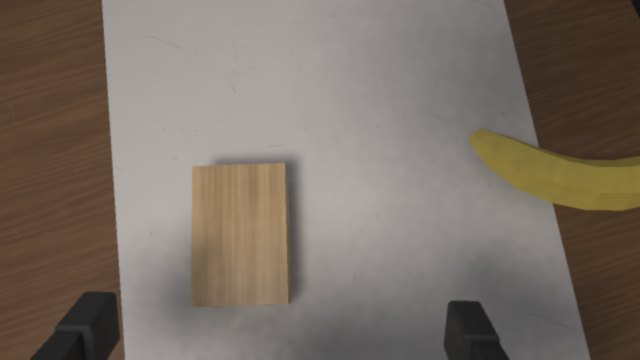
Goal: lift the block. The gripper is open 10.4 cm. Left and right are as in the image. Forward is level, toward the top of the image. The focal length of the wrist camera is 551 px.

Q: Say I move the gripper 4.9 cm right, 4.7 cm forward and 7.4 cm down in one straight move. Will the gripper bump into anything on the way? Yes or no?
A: No
